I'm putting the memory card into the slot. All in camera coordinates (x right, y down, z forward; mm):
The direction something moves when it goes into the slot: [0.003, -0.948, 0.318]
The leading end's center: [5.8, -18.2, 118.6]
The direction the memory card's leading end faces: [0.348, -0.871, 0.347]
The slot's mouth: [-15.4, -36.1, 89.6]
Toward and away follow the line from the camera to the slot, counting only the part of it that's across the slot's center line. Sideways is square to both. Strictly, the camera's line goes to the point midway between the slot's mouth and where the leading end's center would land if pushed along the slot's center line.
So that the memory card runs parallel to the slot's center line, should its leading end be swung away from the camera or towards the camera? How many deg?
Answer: 2 deg towards
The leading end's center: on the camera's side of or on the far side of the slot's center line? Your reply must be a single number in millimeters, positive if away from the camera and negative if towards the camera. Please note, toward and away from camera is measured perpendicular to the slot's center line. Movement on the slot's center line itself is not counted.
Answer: 31.9
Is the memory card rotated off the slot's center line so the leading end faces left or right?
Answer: right
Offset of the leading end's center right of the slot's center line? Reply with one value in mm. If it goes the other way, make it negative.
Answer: 23.1
